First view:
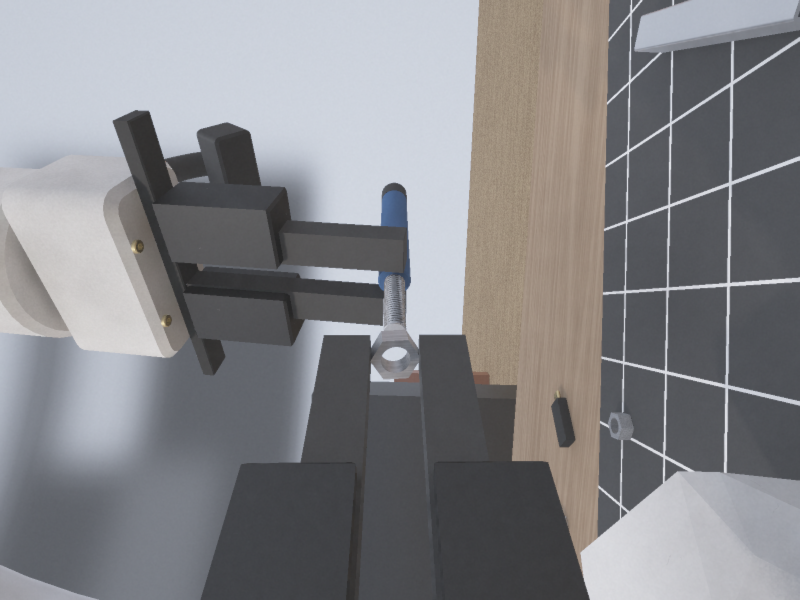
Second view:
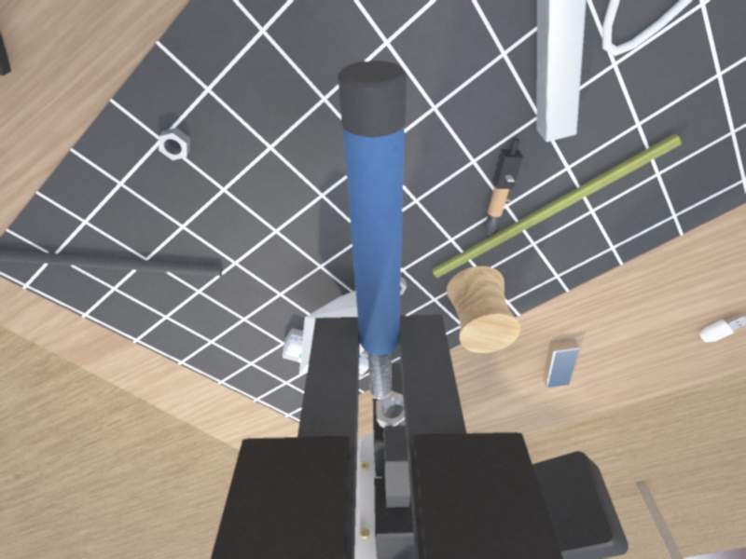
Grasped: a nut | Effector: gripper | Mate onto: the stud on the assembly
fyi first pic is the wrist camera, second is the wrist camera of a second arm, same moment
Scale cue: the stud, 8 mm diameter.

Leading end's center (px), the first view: (393, 348)
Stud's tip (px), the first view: (394, 332)
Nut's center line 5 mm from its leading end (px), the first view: (395, 356)
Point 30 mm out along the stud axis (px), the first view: (394, 402)
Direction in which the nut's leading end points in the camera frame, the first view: [-0.10, -0.40, 0.91]
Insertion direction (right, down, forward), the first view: [-0.01, -0.60, 0.80]
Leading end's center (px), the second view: (392, 407)
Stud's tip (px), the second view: (380, 389)
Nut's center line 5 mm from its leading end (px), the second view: (395, 413)
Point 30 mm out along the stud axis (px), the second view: (381, 428)
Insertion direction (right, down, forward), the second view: [-0.03, -0.72, -0.70]
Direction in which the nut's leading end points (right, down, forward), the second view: [-0.25, -0.63, -0.74]
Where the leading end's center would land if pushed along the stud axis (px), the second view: (392, 390)
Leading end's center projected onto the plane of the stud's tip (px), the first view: (393, 322)
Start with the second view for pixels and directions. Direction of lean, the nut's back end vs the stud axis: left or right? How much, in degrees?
Right, 13°
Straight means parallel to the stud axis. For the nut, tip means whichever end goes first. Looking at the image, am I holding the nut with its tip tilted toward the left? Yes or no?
Yes
